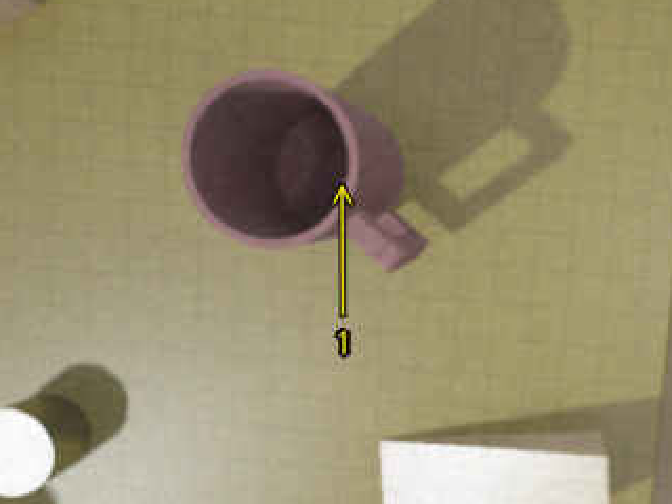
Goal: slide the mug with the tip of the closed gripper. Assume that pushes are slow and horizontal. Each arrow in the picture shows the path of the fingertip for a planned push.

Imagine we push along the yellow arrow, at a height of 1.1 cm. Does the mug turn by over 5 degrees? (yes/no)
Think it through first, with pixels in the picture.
The push goes from (343, 314) to (342, 186).
In the picture, it goes mostly up.
The center of mass is at (324, 176). Projected to the push's height, it's at (343, 178).
The push's line passes through the center of mass.
Pushing up, through the center of mass, slides it with almost no turn.
Answer: no
